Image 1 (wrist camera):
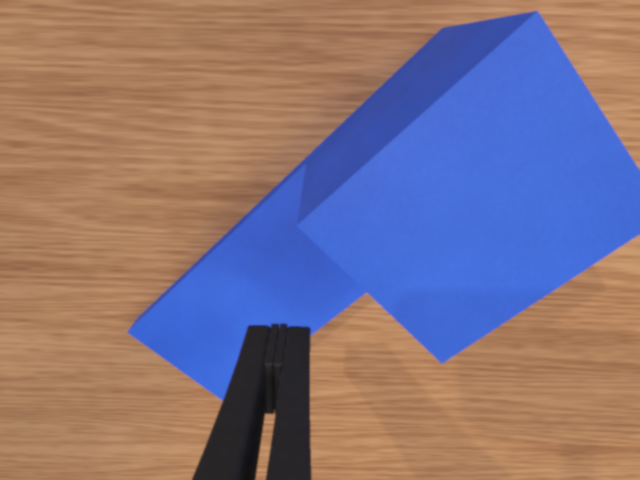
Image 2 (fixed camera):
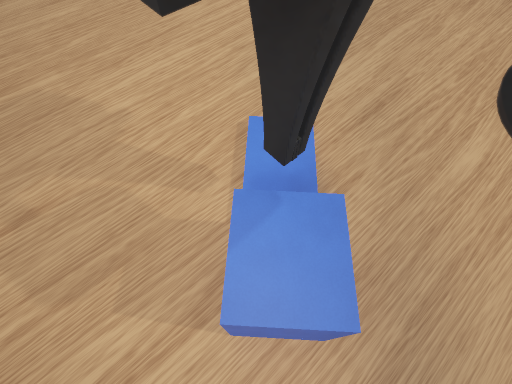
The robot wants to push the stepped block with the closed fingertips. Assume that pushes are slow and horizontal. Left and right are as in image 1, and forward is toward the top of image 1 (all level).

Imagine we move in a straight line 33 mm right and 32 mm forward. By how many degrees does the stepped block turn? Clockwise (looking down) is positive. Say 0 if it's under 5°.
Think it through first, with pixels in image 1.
The push goes from (279, 346) to (404, 245).
In image 1, it goes mostly right.
The center of mass is at (393, 209). Projected to the push's height, it's at (407, 242).
The push's line passes through the center of mass.
Pushing right, through the center of mass, slides it with almost no turn.
Answer: 0
